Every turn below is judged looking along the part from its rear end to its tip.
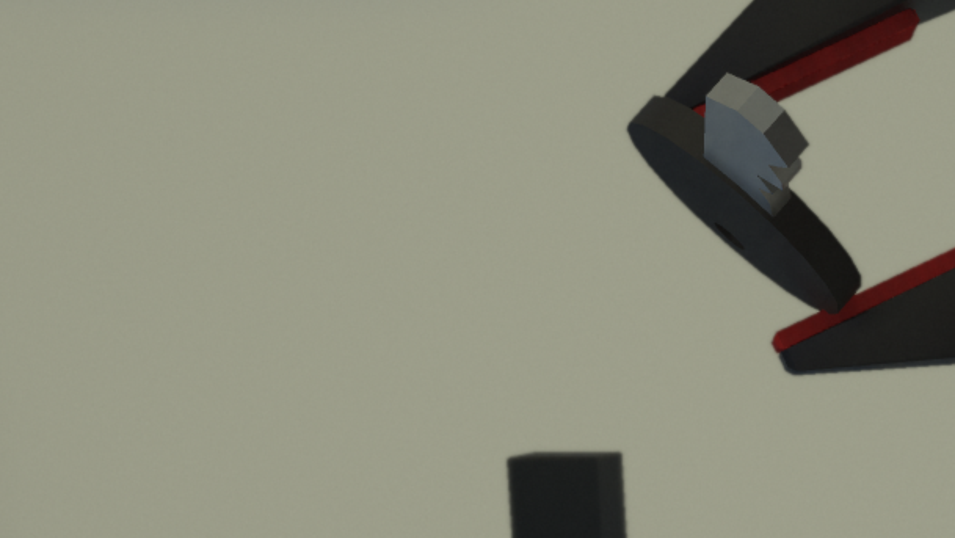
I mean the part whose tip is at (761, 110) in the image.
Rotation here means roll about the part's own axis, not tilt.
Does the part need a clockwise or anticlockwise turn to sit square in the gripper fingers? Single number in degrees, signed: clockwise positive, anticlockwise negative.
-23
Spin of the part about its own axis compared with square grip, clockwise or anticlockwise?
Clockwise
